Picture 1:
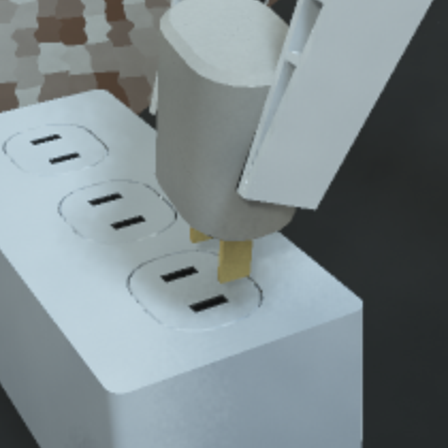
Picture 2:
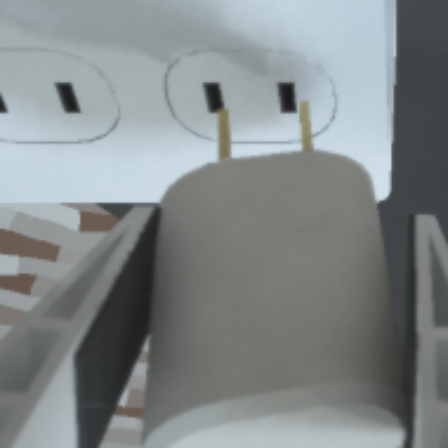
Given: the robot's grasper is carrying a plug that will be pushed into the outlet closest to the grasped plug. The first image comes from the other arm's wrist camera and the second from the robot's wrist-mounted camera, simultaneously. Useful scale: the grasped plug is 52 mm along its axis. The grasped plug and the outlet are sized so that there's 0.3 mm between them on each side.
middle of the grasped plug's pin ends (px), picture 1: (219,258)
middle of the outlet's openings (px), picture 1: (193,288)
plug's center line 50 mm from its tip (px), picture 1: (234,40)
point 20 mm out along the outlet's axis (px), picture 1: (188,201)
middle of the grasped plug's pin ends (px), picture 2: (264,117)
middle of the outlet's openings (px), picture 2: (250,98)
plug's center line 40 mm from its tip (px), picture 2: (276,354)
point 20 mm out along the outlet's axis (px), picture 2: (229,194)
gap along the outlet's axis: 7.9 mm
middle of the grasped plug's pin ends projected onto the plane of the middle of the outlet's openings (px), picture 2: (272,82)
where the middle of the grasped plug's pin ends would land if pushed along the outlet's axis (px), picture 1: (220,292)
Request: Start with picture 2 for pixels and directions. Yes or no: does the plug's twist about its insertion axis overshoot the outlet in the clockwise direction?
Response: Yes
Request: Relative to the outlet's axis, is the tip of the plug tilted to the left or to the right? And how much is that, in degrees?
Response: left, 10°
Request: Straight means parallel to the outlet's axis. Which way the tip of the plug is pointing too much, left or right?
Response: It points too much to the left.
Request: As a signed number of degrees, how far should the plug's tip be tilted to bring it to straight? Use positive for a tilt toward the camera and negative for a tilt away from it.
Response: +3°
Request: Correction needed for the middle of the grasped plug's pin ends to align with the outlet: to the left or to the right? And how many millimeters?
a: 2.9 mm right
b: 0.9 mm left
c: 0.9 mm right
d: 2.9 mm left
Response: d
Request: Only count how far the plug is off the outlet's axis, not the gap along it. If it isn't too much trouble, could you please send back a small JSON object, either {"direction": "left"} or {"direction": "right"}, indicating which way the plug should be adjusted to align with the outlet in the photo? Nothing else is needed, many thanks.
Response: {"direction": "left"}
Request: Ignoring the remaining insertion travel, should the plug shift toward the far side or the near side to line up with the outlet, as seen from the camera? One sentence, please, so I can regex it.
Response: It should shift toward the far side.
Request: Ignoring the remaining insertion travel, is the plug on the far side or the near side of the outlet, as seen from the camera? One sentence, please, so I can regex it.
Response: It is on the near side.
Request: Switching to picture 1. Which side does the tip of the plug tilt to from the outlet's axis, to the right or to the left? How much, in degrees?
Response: left, 5°
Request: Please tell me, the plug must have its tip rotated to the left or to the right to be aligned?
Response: To the right.
